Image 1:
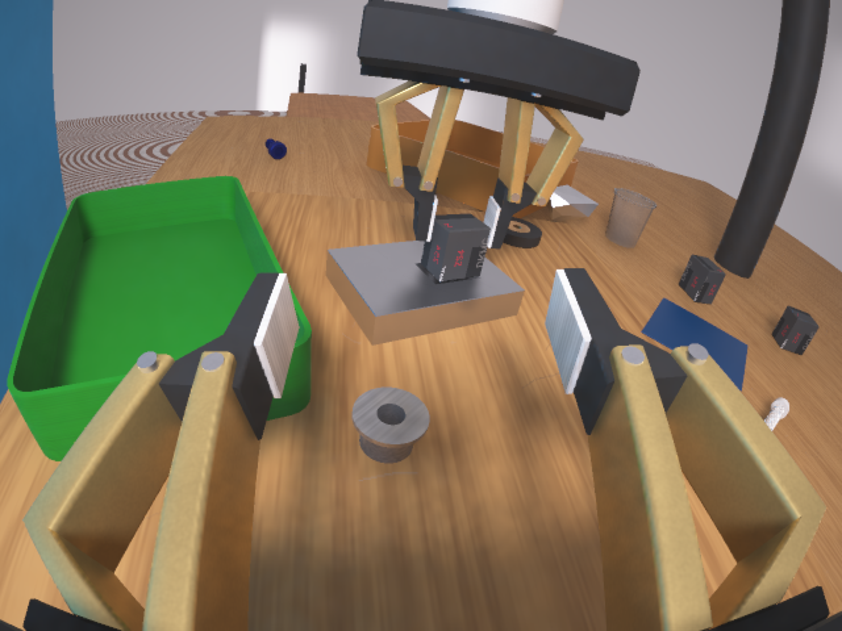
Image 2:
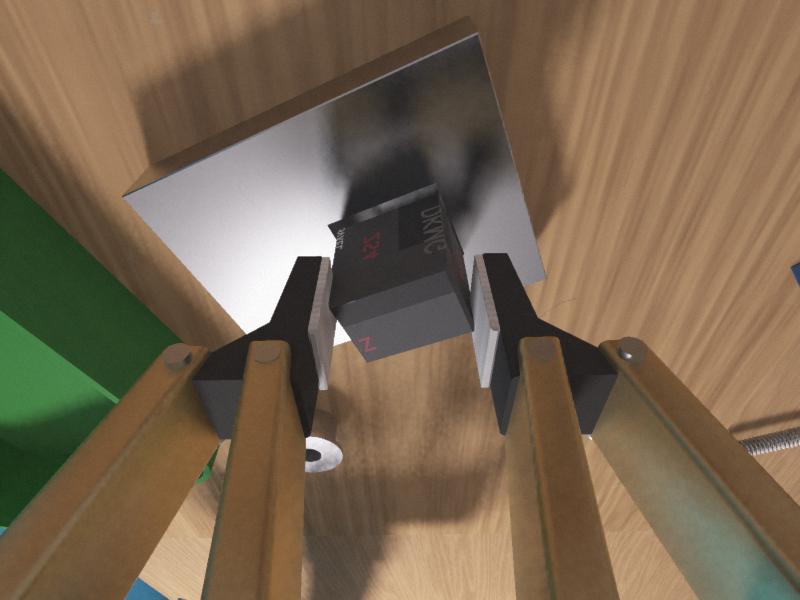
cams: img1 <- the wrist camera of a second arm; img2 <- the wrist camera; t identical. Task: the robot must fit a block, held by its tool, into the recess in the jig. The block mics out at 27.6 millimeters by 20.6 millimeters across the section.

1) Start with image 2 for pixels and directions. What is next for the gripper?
Move the block 1 mm left. Then slide it straight in.
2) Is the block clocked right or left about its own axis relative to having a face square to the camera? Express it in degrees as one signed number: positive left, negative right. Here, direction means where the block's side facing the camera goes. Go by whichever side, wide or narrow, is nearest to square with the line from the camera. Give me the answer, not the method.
+22
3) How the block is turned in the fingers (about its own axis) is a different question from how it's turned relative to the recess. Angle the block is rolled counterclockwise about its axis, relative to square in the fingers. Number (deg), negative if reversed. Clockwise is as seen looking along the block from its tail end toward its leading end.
+22
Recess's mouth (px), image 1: (447, 270)
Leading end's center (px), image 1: (450, 270)
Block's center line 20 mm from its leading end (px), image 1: (456, 239)
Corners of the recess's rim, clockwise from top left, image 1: (414, 263), (458, 258), (480, 277), (435, 284)
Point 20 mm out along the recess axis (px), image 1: (454, 239)
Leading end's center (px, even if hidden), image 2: (402, 241)
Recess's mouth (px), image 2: (397, 240)
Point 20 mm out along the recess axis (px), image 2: (397, 287)
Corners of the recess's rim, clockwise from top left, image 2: (326, 224), (435, 182), (464, 254), (365, 288)
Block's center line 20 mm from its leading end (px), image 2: (402, 288)
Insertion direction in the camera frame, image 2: [-0.01, -0.66, 0.76]
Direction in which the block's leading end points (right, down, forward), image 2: [-0.01, -0.65, 0.76]
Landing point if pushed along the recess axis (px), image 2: (402, 241)
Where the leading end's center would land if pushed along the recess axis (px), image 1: (450, 271)
